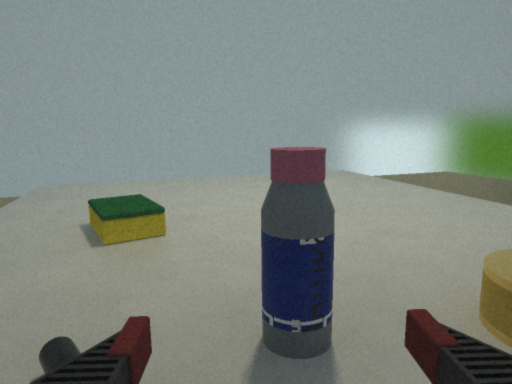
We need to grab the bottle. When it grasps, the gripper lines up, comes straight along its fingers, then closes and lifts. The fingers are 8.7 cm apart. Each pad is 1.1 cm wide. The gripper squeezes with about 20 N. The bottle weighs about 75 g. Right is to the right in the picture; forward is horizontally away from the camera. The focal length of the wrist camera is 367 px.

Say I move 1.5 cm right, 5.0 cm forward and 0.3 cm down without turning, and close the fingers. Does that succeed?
No

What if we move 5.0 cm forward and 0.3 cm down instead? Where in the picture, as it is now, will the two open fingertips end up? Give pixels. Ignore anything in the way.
(181, 281) and (362, 277)

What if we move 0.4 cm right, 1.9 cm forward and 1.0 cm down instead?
(175, 329) and (393, 324)

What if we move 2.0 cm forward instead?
(165, 306) and (385, 301)
